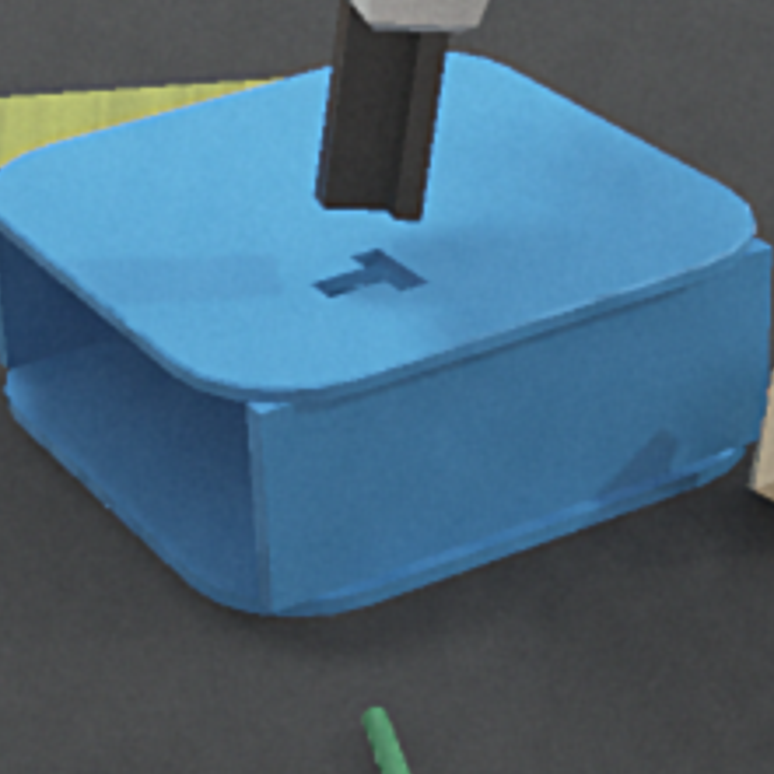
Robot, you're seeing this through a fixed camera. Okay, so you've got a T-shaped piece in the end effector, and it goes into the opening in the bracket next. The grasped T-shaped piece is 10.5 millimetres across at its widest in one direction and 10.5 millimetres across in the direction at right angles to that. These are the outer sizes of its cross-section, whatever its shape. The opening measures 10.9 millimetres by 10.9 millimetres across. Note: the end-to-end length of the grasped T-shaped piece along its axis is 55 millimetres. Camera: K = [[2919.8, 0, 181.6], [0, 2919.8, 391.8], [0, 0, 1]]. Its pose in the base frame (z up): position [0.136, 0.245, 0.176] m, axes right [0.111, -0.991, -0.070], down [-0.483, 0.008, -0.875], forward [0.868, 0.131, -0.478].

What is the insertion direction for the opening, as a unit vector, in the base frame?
[0.00, 0.00, -1.00]
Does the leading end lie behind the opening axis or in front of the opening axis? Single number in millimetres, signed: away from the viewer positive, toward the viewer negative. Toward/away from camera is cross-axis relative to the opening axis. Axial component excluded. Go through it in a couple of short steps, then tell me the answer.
Leading end at (362, 206), opening at (361, 278)
Gap along the axis ≈ 8.4 mm
Pushed straight in, it lands at (365, 273)
Its miss has a component of 4.2 px away from the viewer
Scale that way ≈ 3.97 px/mm
Offset = 4.2 / 3.97 = 1.1 mm
Final answer: 1.1
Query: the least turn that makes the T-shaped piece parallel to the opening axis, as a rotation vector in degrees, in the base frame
[-10, -9, 0]
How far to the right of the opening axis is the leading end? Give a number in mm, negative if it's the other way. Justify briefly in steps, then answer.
Leading end at (362, 206), opening at (361, 278)
Gap along the axis ≈ 8.4 mm
Pushed straight in, it lands at (365, 273)
Its miss has a component of 4.3 px to the right
Scale that way ≈ 8.9 px/mm
Offset = 4.3 / 8.9 = 0.5 mm
Final answer: 0.5
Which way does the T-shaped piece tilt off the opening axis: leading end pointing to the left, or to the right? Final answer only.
Left
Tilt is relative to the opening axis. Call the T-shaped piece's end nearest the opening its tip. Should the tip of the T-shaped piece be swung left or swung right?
It should be swung right.
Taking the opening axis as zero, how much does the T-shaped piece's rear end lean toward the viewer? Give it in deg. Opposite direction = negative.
-8
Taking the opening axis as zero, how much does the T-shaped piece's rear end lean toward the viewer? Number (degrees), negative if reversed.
-8
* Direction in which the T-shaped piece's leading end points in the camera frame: [-0.11, 0.93, 0.36]
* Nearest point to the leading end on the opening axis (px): (358, 210)
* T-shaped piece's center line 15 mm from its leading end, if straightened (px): (357, 81)
